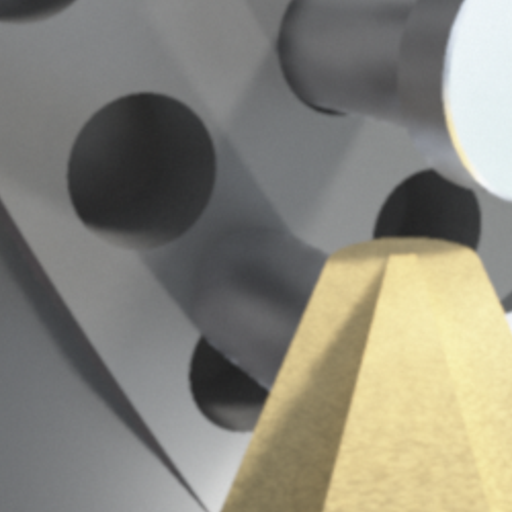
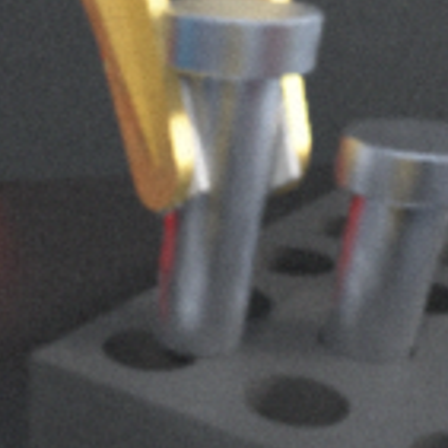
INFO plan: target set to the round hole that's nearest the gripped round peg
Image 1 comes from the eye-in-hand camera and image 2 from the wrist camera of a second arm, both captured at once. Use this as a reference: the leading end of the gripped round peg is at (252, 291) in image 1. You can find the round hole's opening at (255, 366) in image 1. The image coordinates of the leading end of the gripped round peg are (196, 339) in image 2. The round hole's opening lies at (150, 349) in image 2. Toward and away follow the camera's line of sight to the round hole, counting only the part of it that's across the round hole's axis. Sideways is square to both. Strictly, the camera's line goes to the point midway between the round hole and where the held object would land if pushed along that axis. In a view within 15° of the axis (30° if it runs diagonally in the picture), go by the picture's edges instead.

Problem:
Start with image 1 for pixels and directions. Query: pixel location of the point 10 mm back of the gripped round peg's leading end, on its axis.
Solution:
(282, 310)
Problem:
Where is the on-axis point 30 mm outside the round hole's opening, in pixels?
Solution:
(355, 440)
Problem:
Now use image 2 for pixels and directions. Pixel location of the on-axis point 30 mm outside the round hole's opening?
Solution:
(163, 222)
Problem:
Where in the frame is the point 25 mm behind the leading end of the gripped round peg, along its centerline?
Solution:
(210, 237)
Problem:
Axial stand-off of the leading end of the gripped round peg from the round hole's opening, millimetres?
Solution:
0 mm
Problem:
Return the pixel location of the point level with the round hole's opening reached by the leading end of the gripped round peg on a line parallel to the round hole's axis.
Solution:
(196, 340)
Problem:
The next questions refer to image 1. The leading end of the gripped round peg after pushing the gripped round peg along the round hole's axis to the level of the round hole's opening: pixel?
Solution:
(252, 290)
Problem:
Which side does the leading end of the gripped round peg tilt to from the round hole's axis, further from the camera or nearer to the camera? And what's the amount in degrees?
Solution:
0.0°
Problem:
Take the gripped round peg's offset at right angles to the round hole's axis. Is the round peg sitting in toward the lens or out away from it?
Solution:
in
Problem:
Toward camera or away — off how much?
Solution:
9 mm toward the camera.
